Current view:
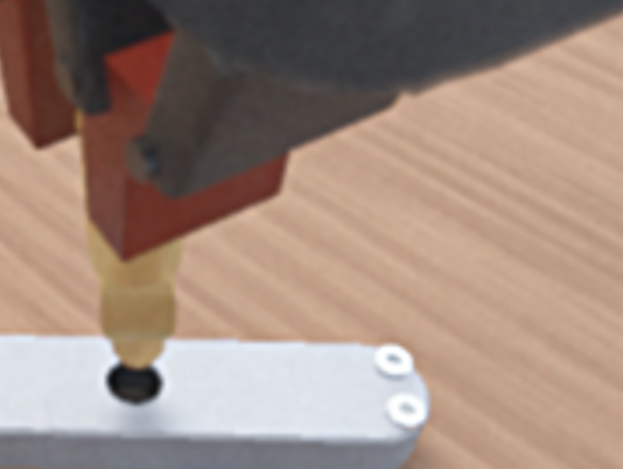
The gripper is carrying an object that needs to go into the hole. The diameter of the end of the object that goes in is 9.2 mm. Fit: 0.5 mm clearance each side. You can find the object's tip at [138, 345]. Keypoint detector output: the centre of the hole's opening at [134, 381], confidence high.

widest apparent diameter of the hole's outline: 59 px
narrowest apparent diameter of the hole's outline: 46 px
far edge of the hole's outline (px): [137, 358]
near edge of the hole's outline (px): [131, 405]
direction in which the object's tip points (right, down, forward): [0.09, 0.63, 0.77]
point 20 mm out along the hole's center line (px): [144, 304]
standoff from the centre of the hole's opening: 9.8 mm
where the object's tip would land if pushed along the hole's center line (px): [133, 381]
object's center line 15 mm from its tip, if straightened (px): [146, 283]

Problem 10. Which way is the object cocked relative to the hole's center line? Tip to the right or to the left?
right
